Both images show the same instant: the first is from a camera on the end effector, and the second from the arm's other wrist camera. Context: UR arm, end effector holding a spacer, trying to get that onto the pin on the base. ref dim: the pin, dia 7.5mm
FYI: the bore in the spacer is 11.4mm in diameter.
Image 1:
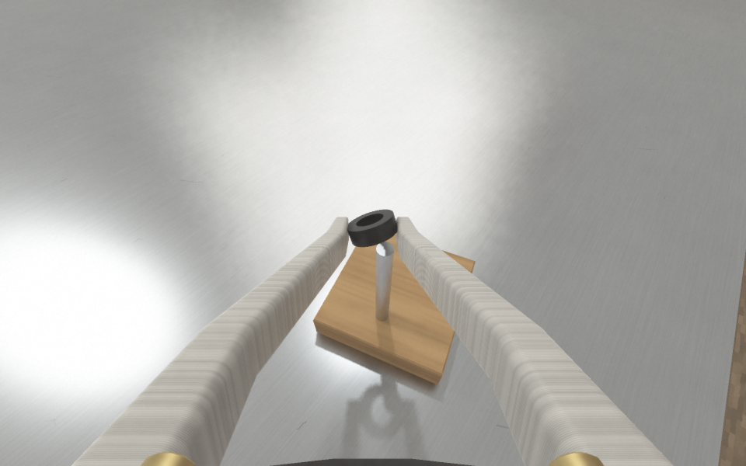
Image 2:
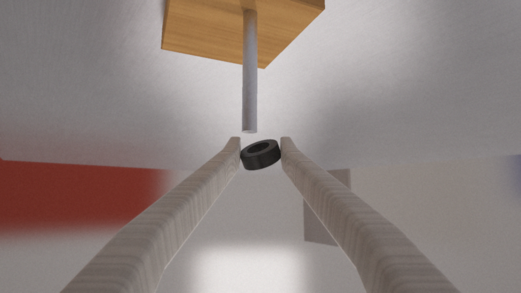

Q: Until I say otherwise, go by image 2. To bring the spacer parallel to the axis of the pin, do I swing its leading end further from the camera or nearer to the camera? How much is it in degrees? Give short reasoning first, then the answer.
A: If it were straight, the spacer would be seen about 80° from end-on
It's seen about 109° from end-on
Its rear end leans 109 - 80 = 29° further from the camera, so its leading end points nearer to the camera
=> 29° further
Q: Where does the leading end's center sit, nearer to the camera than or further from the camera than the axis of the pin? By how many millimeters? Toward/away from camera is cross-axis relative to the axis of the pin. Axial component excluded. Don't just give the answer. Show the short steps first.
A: Image 2: leading end at (258, 147), pin at (249, 131)
Image 1: leading end at (375, 235), pin at (385, 248)
Let g be the gap along the axis, d the offset away from image 2's camera, and s the offset to the right in image 2
s ≈ 4.2 mm
In image 2 it looks 7.5 mm out along the axis: 0.98 g + 0.22 d = 7.5
In image 1 it looks 5.1 mm out along the axis: 0.59 g + 0.81 d - 0.03 s = 5.1
Solving: g = 7.4 mm, d = 1.0 mm
=> 1.0 mm further
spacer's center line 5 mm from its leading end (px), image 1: (371, 224)
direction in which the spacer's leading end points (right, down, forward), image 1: [0.31, 0.89, 0.34]
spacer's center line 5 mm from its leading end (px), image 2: (261, 156)
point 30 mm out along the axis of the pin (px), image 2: (249, 195)
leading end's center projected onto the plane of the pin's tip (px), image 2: (258, 132)
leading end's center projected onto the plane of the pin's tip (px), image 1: (375, 246)
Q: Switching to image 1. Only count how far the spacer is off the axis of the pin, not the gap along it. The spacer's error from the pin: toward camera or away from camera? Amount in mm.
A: Away from camera, 0.9 mm.
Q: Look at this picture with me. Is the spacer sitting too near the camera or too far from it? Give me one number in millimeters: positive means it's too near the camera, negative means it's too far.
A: -0.9 mm
